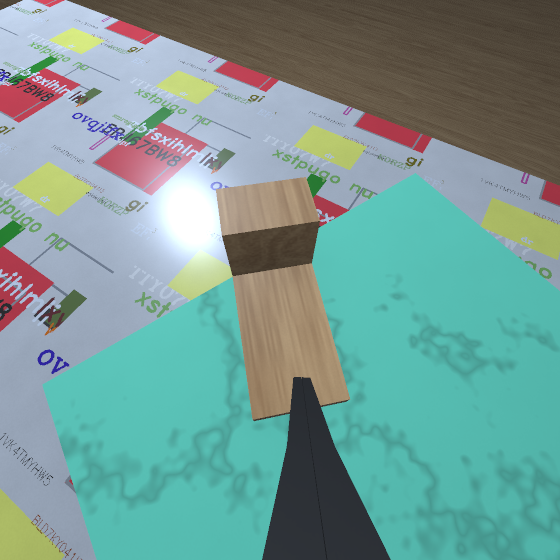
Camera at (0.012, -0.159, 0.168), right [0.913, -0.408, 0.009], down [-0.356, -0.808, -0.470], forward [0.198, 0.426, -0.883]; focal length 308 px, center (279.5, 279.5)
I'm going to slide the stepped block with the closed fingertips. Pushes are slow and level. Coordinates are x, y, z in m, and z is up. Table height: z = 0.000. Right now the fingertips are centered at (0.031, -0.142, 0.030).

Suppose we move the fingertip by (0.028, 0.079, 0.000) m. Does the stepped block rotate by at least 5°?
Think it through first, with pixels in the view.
The push goes from (301, 381) to (284, 227).
In the view, it goes mostly up.
The center of mass is at (273, 269). Projected to the push's height, it's at (273, 258).
The push's line passes right of the center of mass.
Pushing up, right of the center of mass, turns it counterclockwise.
Answer: Yes.
